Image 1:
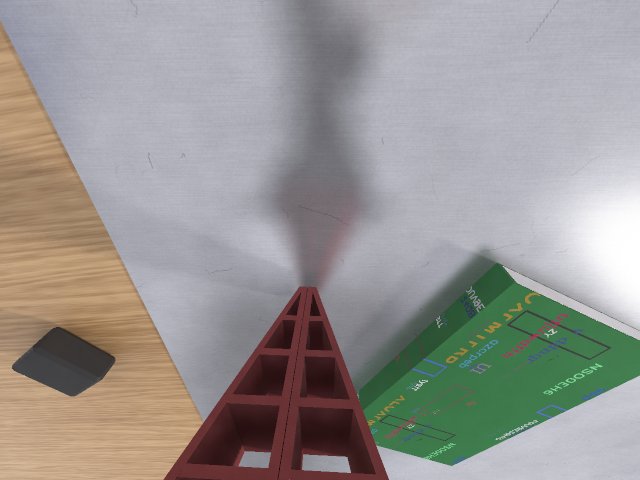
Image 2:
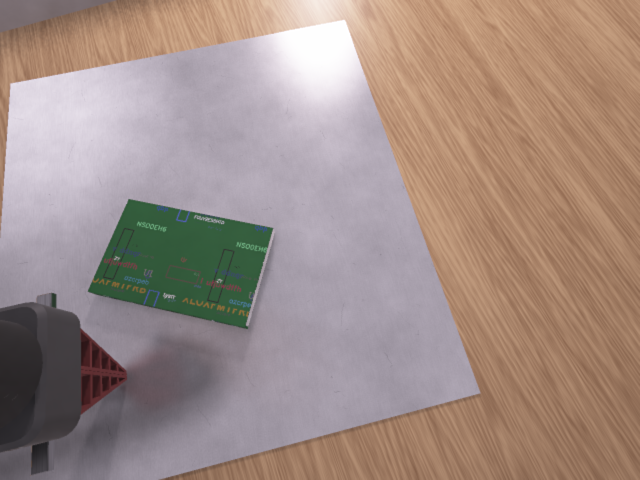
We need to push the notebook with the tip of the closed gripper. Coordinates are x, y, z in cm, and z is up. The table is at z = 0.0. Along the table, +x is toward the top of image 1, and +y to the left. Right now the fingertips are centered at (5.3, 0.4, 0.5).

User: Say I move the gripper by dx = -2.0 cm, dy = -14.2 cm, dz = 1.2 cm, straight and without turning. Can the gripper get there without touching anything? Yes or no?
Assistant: No
